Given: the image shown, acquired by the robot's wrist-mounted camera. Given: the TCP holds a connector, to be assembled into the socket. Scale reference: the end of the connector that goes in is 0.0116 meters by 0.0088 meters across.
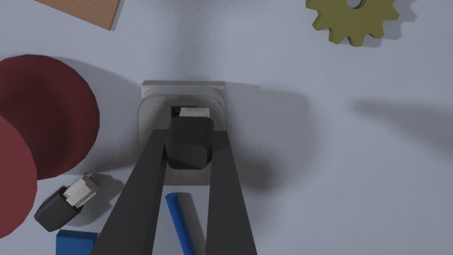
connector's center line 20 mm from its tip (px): (191, 136)
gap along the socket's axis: 25.5 mm
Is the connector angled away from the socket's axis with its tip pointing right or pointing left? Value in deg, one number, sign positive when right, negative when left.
2.8
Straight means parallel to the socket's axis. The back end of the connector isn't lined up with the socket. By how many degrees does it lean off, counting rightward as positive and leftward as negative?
-2.8°
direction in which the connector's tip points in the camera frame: [0.02, -0.42, 0.91]
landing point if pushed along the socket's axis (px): (197, 100)
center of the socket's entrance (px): (184, 113)
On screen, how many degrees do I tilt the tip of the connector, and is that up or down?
8.5°, down
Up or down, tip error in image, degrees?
Up 8.5°
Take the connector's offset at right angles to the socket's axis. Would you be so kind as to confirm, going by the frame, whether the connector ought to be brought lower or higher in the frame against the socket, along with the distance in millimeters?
Lower, 6.2 mm
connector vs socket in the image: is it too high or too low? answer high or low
high
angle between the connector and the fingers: 15.5 degrees
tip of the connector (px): (195, 114)
